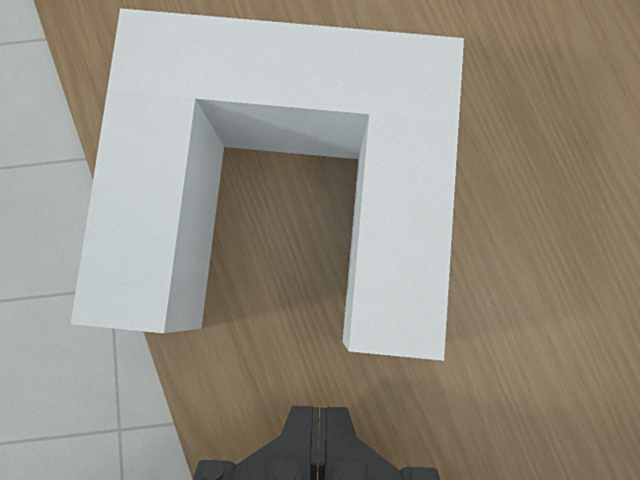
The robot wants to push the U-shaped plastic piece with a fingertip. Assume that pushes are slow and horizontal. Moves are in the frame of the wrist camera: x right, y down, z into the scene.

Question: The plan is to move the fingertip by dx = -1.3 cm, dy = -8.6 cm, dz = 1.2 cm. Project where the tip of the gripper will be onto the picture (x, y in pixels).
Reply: [269, 85]

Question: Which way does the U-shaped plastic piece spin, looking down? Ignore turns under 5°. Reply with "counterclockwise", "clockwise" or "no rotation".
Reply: no rotation

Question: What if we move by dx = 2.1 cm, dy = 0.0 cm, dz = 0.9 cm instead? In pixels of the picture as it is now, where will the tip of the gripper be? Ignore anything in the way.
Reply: [398, 409]

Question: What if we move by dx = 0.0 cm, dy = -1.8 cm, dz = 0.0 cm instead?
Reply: [319, 348]
